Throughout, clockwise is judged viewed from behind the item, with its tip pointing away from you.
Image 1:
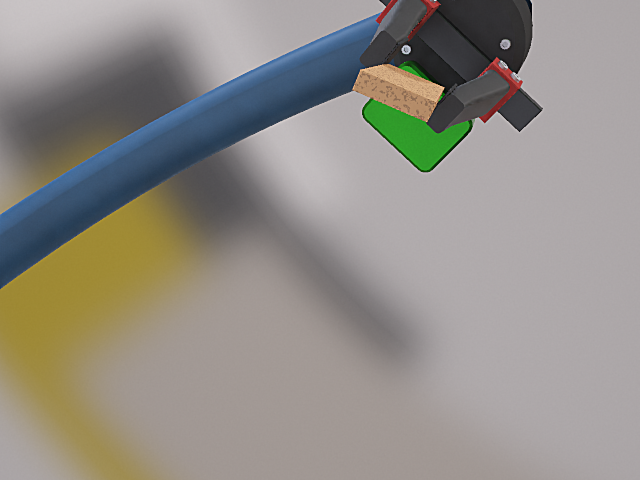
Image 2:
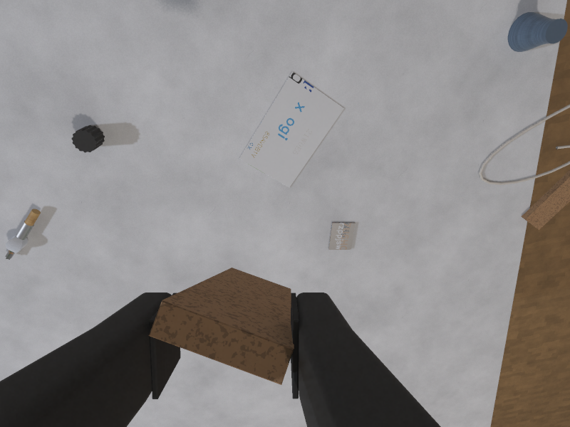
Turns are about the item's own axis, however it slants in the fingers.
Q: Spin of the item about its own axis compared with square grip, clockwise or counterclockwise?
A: clockwise
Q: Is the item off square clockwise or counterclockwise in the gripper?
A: clockwise
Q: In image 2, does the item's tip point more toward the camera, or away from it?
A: away
